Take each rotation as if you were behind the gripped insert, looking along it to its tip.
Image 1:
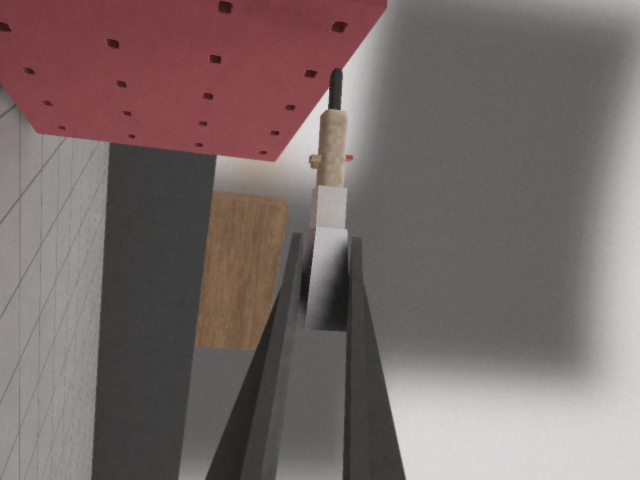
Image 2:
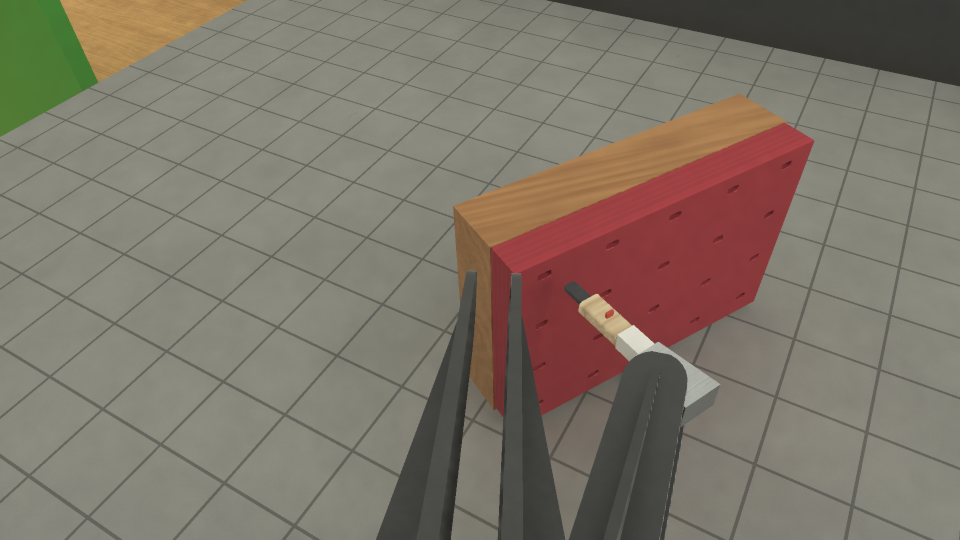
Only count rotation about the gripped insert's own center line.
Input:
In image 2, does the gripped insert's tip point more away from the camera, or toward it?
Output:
away
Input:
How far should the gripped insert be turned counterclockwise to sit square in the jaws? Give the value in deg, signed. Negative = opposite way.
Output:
14.1
